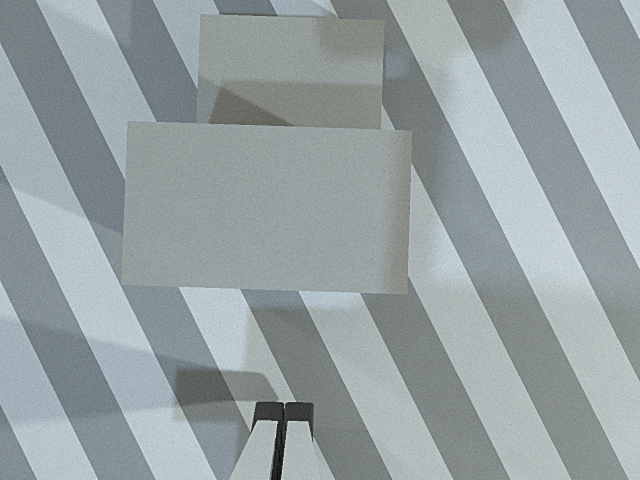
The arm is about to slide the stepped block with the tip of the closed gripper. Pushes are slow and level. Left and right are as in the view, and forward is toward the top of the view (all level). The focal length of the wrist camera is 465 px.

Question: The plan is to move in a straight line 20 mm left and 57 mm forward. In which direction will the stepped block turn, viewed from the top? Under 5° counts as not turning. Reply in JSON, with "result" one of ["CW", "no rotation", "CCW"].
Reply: {"result": "CW"}

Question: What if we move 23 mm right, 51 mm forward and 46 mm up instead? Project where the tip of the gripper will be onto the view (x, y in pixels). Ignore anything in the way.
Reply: (372, 256)

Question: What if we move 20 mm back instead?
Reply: (284, 473)
